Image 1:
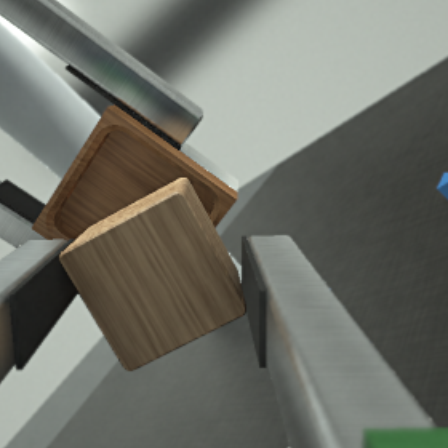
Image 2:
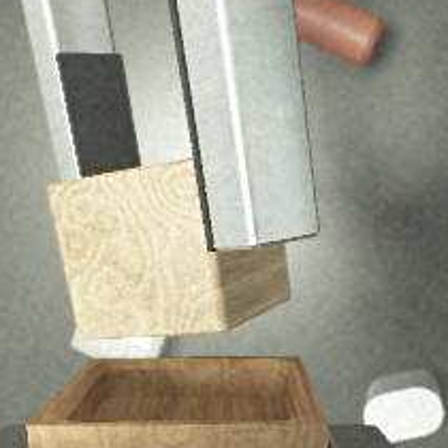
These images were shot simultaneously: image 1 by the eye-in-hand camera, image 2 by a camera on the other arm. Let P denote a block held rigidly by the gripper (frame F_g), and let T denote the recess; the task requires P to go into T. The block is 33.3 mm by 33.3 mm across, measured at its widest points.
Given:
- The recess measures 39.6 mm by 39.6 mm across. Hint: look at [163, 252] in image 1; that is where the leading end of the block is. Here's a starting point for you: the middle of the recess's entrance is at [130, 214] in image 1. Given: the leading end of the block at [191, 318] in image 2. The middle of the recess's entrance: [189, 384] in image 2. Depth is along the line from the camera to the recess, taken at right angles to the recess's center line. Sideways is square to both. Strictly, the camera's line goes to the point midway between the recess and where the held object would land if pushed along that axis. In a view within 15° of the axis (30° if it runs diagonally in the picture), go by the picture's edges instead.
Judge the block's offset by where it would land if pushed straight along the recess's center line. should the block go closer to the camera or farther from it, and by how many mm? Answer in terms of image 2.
closer to the camera, 14.0 mm
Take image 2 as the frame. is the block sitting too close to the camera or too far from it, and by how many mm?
too far from the camera, 14.0 mm
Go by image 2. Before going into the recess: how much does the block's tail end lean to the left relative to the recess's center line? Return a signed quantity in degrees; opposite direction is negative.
8
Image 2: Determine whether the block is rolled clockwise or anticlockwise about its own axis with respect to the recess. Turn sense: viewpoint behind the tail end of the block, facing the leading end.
Clockwise
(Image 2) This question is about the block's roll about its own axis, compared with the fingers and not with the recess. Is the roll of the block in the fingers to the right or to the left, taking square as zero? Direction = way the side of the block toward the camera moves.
Right
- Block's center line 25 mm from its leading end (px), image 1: [154, 279]
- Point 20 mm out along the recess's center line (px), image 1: [113, 236]
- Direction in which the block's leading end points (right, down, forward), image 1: [0.02, -0.17, 0.98]
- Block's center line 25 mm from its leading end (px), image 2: [170, 193]
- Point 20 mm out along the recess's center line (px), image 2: [186, 278]
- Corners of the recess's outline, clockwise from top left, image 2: [104, 360], [285, 360], [302, 417], [56, 418]
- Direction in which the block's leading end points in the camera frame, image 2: [0.14, 0.95, 0.27]
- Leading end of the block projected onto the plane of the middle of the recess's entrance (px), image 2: [192, 366]
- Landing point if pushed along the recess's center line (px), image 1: [168, 239]
